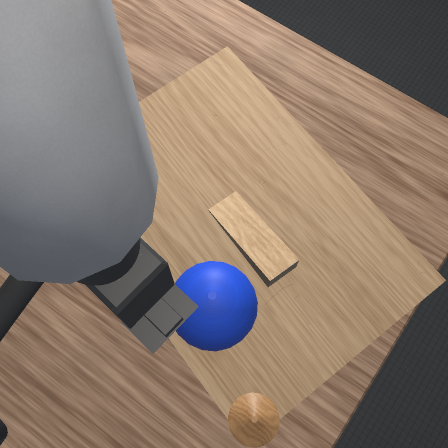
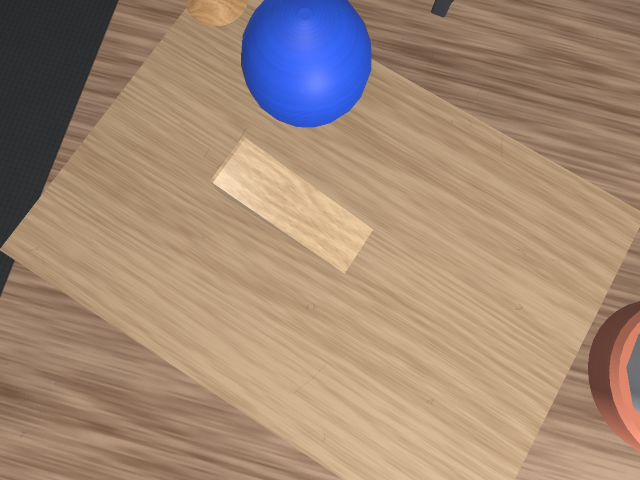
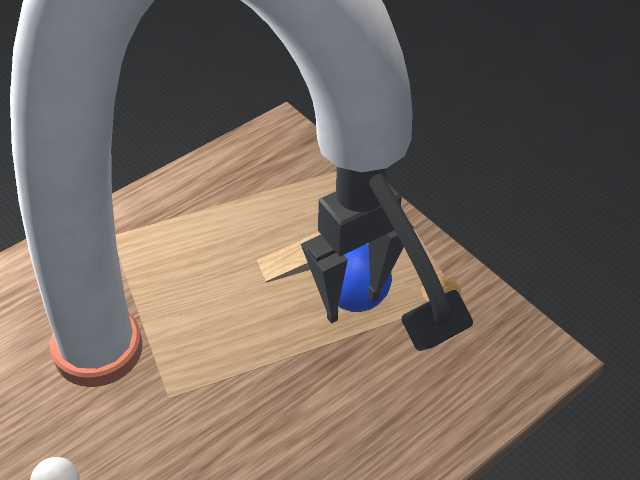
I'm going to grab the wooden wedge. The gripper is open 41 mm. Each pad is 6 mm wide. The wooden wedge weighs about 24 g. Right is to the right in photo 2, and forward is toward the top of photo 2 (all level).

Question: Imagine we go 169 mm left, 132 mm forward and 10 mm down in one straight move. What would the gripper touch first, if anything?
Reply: Nothing
